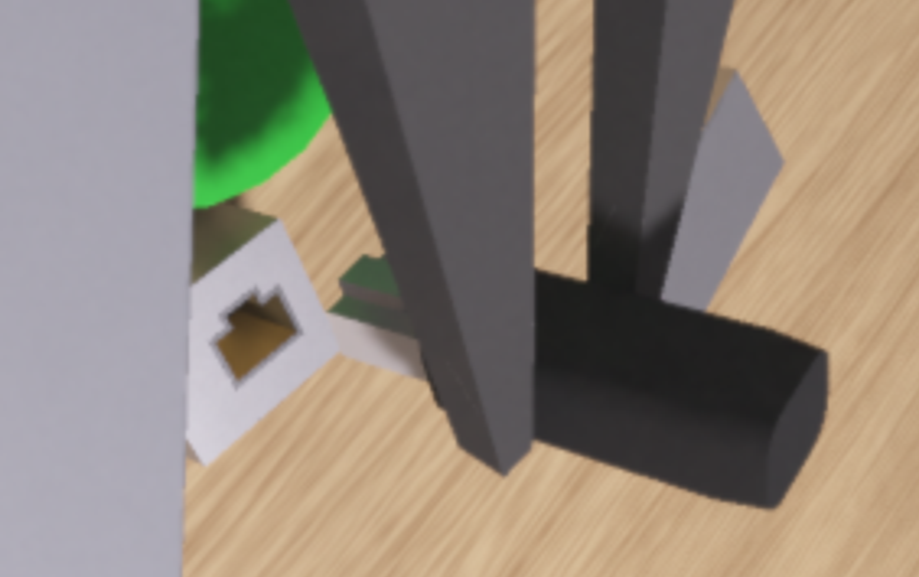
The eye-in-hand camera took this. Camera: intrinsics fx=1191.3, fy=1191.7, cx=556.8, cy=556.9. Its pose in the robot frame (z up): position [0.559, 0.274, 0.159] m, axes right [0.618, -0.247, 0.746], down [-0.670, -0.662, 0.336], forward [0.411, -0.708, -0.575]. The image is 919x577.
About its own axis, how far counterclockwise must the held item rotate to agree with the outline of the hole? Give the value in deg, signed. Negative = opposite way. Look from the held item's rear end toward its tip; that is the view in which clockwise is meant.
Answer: 0

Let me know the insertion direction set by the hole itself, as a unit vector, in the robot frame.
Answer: [0.00, 0.00, -1.00]

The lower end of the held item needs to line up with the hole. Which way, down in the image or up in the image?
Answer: Down

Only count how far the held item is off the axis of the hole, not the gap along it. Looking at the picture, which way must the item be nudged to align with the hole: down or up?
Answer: Down

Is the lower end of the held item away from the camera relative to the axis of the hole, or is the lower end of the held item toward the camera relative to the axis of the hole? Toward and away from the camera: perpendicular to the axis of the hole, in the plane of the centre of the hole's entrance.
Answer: Toward

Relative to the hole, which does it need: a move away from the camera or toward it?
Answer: away

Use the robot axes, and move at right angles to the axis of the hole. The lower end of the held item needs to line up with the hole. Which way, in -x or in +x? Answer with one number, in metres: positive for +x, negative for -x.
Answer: 0.0006

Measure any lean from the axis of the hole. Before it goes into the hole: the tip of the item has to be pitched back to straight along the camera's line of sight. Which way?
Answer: Away from the lens

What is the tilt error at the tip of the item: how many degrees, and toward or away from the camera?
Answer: 11° toward the camera

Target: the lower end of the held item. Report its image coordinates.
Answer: (361, 303)

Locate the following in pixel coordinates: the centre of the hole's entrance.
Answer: (257, 337)

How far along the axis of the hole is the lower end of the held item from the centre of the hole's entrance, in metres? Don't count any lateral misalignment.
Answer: 0.0317 m
